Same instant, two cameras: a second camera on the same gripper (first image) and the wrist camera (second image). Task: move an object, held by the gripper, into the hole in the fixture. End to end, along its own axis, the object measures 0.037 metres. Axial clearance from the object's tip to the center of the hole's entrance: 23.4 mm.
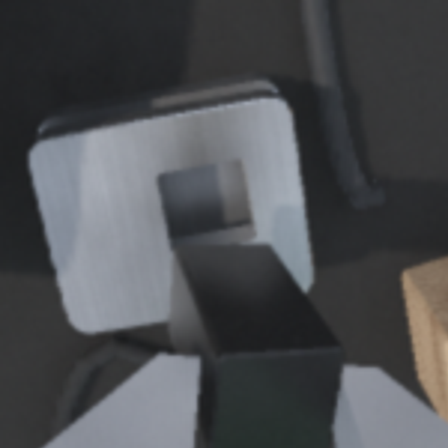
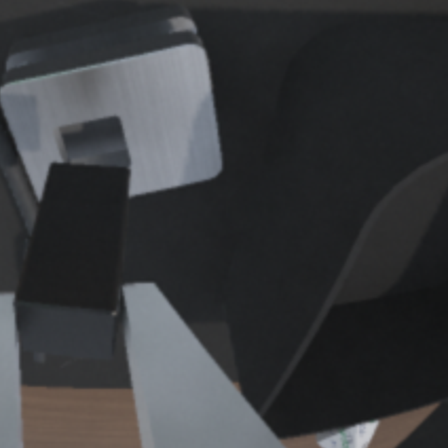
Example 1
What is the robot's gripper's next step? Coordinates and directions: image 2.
Tilt the object's back end 6.8° to the right, pivoting on its tip. Roll it 13.4° anticlockwise, as seen from its back end. Move the object 1 mm to the right and 6 mm away from the viewer. Then slide it straight in.
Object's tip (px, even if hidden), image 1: (219, 289)
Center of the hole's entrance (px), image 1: (207, 207)
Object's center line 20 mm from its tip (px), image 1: (247, 345)
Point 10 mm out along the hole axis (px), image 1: (211, 227)
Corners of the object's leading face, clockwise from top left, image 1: (175, 246), (269, 244), (261, 328), (170, 331)
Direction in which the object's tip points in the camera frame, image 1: [-0.18, -0.21, 0.96]
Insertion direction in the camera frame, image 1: [-0.06, -0.24, 0.97]
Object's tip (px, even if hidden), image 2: (90, 191)
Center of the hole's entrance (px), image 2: (93, 148)
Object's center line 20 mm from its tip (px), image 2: (78, 261)
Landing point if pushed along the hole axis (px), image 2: (89, 129)
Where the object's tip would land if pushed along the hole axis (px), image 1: (209, 235)

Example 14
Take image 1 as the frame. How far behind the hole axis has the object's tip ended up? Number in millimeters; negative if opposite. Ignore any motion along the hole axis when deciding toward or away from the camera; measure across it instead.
6

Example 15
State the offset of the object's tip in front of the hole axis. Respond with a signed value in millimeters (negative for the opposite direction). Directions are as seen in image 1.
-6
